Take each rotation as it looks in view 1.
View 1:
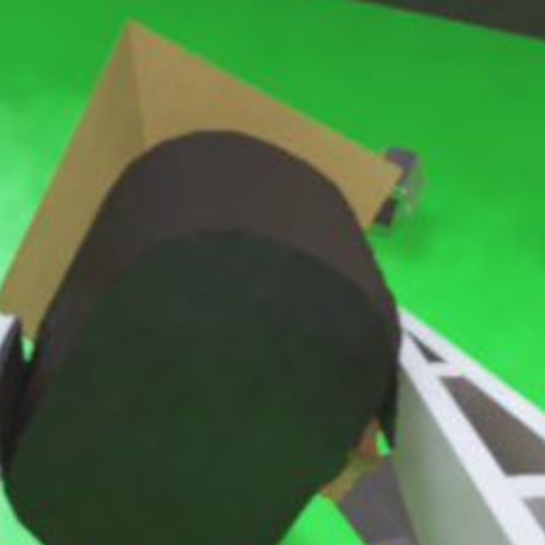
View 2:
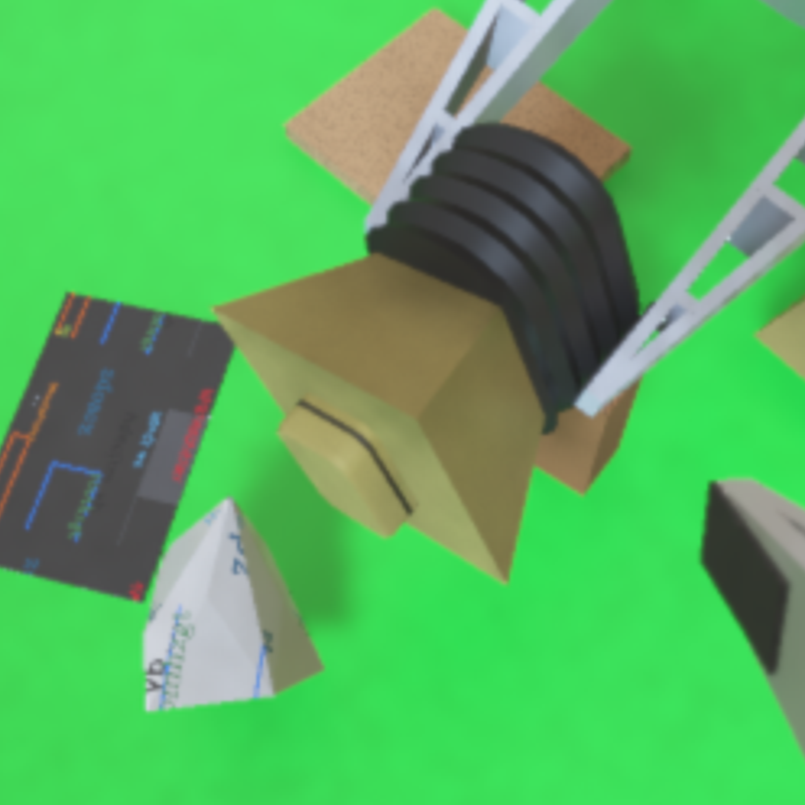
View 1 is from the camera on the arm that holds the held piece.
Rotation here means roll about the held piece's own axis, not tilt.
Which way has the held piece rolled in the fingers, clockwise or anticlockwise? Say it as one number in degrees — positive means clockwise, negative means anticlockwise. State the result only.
30
